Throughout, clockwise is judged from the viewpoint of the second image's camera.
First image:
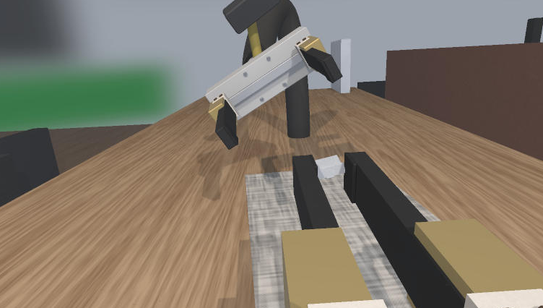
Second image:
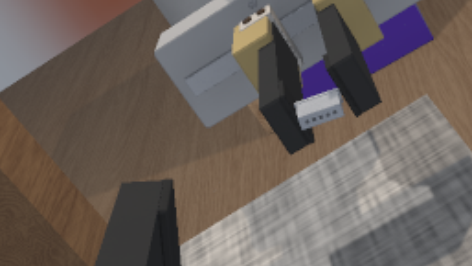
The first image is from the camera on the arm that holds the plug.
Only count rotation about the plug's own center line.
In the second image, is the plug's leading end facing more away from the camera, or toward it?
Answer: toward
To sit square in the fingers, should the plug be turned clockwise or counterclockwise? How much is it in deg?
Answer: counterclockwise, 12°
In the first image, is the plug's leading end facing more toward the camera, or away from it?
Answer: away
